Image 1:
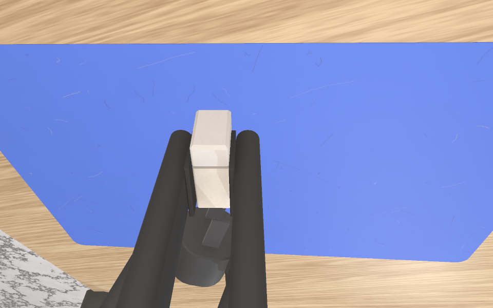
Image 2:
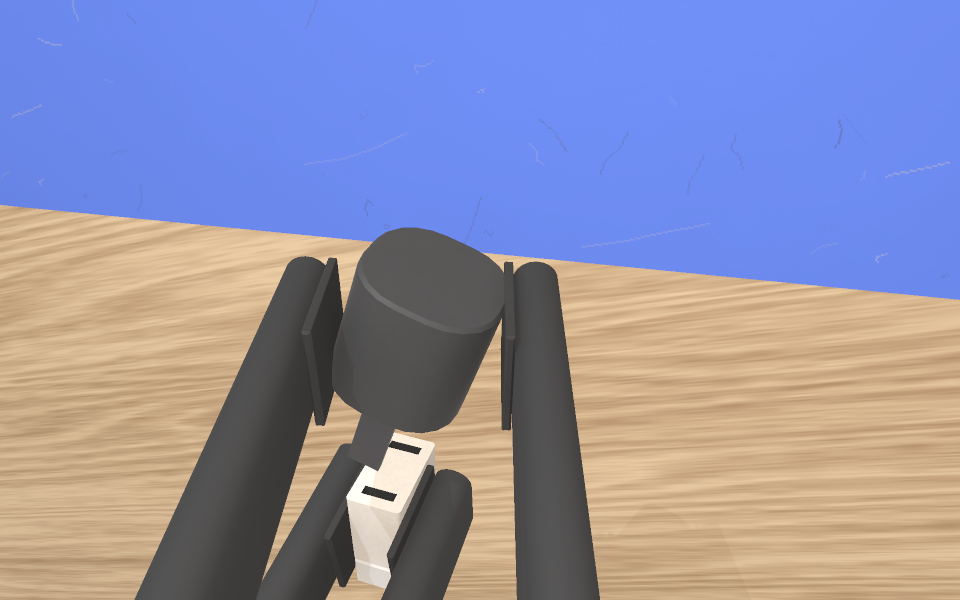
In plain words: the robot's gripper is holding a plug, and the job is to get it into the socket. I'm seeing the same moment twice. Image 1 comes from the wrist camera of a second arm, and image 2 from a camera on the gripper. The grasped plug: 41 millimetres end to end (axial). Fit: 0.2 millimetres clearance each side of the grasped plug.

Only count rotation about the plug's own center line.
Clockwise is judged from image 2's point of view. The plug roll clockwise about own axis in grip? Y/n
Yes
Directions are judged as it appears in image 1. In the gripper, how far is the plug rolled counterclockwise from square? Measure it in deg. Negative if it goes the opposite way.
17
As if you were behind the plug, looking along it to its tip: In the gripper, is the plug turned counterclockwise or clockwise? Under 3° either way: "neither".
Clockwise
